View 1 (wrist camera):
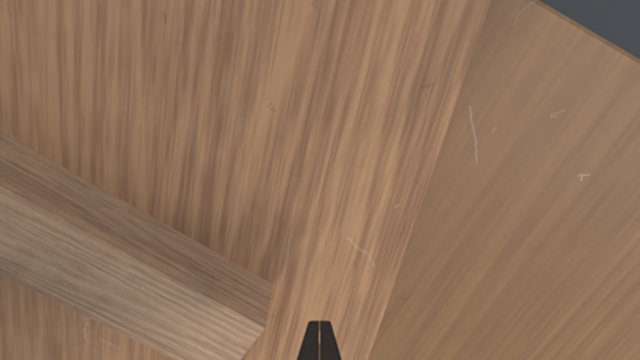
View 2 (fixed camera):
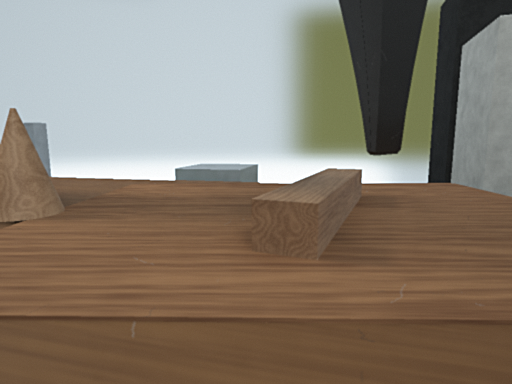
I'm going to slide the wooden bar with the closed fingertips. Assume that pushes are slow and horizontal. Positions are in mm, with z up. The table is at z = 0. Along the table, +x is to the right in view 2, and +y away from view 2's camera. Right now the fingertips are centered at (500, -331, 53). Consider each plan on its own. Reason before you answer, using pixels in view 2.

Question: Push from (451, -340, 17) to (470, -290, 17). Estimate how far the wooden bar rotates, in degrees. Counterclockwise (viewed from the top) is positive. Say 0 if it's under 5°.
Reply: Center of mass: (324, 197)
Path: (267, 243) to (298, 216)
The line of the push goes through the center of mass.
That leaves almost no lever to turn it.
Answer: 0

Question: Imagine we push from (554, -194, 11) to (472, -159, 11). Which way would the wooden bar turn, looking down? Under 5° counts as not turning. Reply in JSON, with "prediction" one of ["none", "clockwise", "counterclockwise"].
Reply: Center of mass: (324, 197)
Path: (384, 197) to (283, 191)
Looking along the push, its line passes 39 mm right of the center of mass.
Pushing on the right turns it counterclockwise.
Answer: {"prediction": "counterclockwise"}
